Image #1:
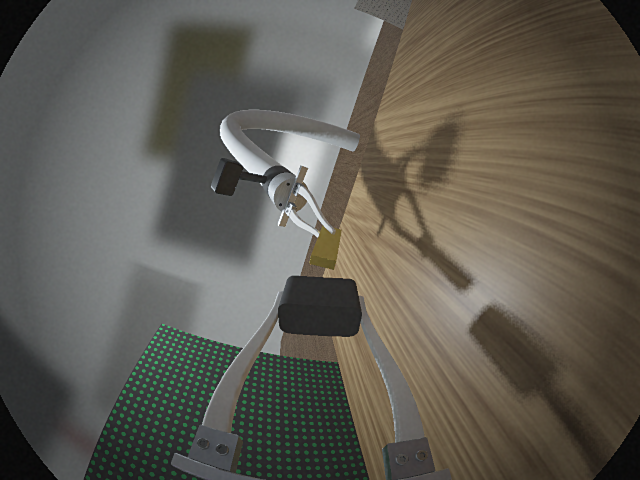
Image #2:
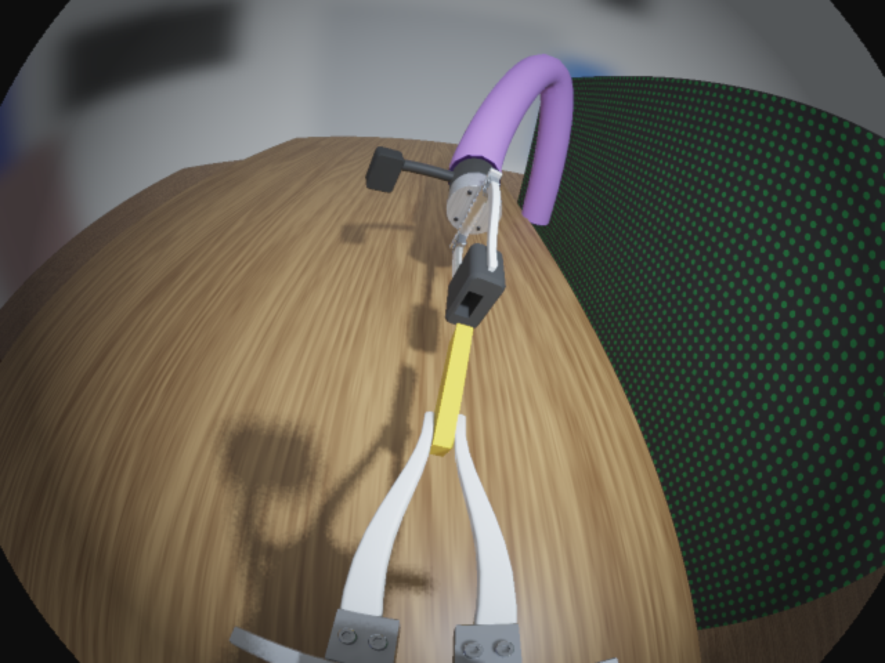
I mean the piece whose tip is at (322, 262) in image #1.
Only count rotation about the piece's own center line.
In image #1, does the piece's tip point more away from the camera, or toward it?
toward
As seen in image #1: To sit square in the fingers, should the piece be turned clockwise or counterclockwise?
clockwise
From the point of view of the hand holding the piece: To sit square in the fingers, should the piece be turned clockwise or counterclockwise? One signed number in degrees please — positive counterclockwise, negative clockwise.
+11
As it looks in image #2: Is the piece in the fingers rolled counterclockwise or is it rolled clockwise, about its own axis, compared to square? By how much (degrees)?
clockwise, 11 degrees
